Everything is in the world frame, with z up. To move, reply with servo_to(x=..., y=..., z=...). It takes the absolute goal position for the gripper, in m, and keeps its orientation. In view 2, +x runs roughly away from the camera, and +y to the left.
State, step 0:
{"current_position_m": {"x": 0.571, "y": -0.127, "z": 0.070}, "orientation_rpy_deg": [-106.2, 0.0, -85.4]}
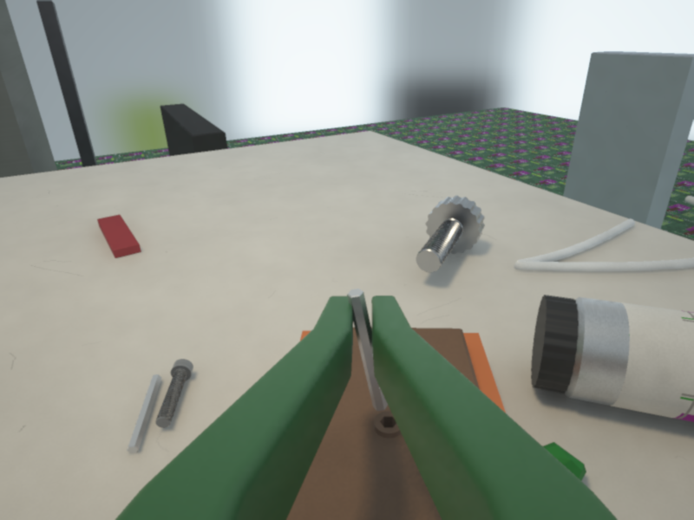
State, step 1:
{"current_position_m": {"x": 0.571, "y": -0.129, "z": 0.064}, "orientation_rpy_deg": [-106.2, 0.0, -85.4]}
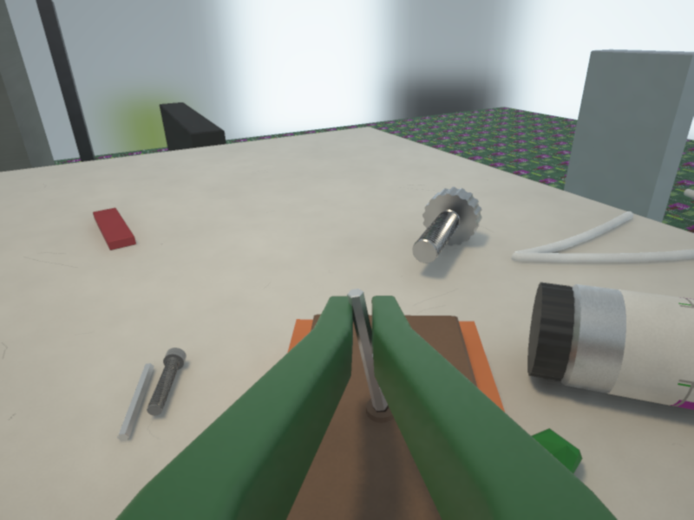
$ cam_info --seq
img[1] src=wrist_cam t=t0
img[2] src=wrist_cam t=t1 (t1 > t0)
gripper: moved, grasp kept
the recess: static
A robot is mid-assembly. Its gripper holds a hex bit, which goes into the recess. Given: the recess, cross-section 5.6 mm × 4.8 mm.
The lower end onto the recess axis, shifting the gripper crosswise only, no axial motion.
servo_to(x=0.573, y=-0.129, z=0.064)

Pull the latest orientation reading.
[-106.2, 0.0, -85.4]

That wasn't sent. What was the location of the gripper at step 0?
{"x": 0.571, "y": -0.127, "z": 0.070}

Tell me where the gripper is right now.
{"x": 0.571, "y": -0.129, "z": 0.064}
